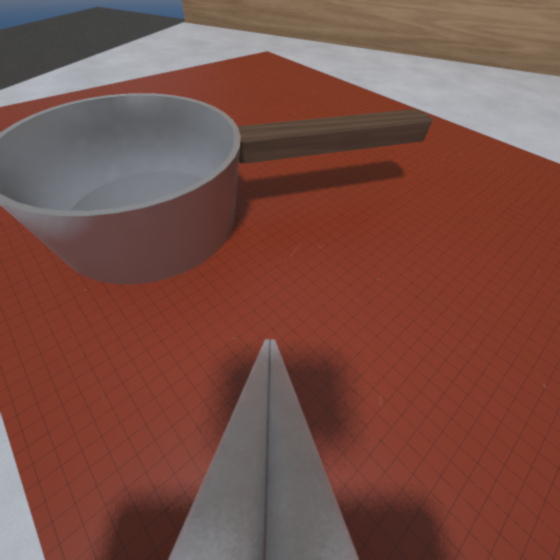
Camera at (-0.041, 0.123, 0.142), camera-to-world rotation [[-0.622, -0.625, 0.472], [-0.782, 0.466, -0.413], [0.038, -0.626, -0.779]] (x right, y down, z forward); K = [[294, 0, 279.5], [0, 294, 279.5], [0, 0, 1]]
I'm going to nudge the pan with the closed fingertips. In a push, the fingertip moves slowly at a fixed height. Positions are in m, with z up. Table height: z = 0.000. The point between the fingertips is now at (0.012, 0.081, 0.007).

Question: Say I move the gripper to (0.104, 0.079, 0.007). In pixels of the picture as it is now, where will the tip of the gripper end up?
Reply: (186, 239)

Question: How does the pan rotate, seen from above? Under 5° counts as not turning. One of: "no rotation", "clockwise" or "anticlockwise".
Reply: no rotation

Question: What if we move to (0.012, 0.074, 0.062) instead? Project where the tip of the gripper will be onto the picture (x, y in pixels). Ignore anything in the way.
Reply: (288, 264)

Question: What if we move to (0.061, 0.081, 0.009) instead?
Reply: (218, 281)

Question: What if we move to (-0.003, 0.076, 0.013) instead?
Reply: (297, 354)
